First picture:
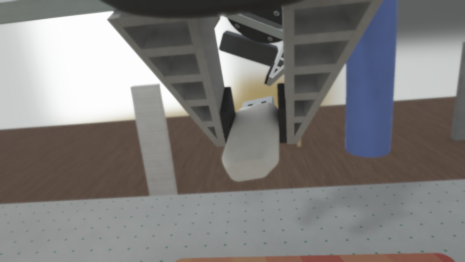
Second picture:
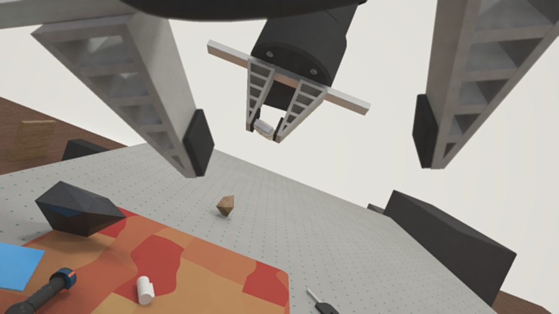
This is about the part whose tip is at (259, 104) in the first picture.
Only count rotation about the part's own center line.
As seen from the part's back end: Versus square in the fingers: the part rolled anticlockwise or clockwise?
Anticlockwise
